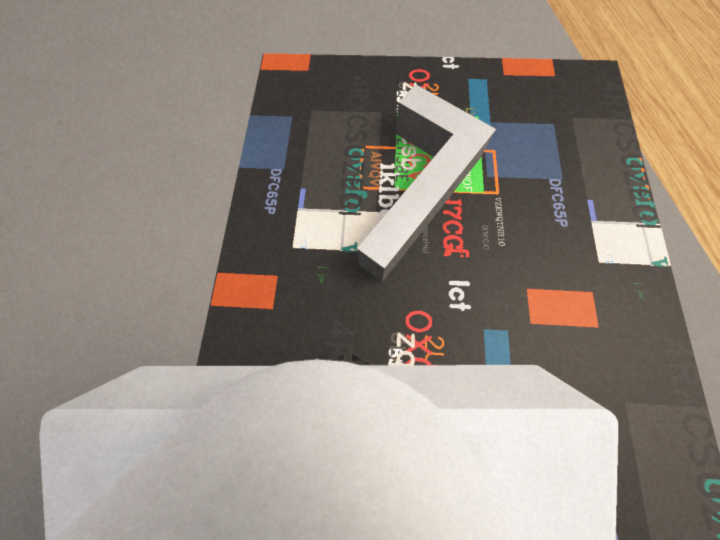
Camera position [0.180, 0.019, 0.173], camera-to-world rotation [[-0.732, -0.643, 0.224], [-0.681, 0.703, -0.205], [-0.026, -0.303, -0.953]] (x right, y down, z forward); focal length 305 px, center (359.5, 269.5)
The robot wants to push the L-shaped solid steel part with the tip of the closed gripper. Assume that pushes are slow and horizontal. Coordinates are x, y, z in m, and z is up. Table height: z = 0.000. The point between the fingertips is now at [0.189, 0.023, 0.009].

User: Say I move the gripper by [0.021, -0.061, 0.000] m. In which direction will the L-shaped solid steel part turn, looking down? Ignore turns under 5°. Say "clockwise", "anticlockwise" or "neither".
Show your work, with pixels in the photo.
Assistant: The push goes from [348, 360] to [395, 252].
In the photo, it goes mostly up.
The center of mass is at [427, 177]. Projected to the push's height, it's at [426, 181].
The push's line passes through the center of mass.
Pushing up, through the center of mass, slides it with almost no turn.
Answer: neither

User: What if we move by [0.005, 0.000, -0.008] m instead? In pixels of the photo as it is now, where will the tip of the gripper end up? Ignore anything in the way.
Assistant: [343, 355]
